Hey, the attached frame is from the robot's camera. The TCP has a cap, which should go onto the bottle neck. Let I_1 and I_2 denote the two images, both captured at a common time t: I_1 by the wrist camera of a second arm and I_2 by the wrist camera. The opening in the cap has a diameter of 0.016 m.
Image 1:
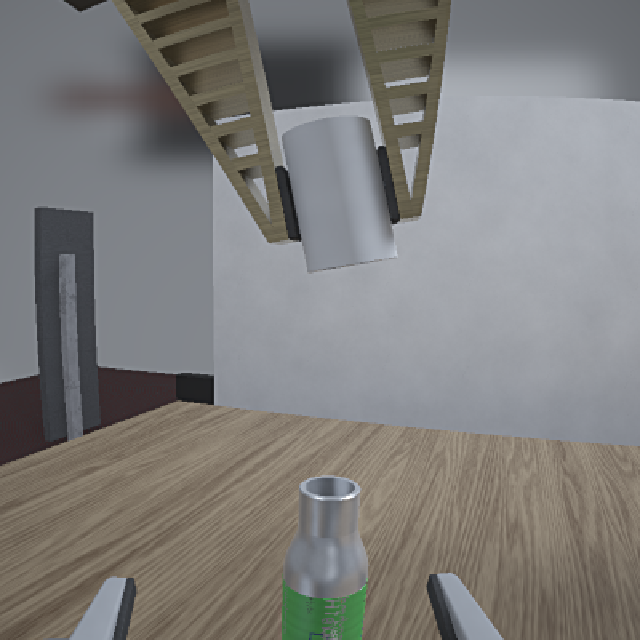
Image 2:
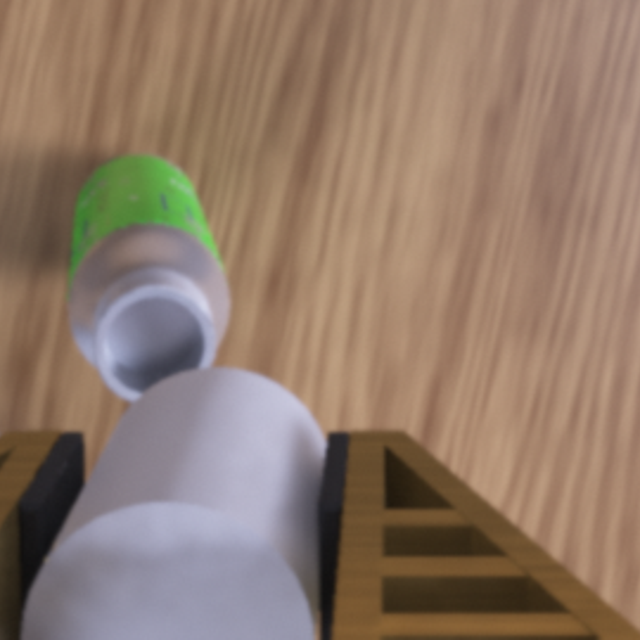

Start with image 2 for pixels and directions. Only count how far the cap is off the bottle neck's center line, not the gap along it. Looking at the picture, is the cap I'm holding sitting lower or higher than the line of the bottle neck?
higher

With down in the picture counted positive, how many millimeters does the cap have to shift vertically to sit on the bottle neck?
1.2 mm

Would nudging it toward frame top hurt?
Yes

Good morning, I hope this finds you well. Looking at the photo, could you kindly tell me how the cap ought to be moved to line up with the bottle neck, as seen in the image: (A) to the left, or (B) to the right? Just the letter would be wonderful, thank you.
A

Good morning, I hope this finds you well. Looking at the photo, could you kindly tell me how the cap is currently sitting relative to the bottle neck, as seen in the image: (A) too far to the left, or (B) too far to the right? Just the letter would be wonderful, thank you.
B

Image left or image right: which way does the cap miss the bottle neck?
Image right

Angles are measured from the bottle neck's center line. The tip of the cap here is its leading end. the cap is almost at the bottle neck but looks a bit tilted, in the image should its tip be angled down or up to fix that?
its tip should be angled down.

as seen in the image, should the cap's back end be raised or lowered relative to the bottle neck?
it should be raised.

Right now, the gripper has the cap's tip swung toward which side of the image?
Right

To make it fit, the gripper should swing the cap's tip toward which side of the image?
Left
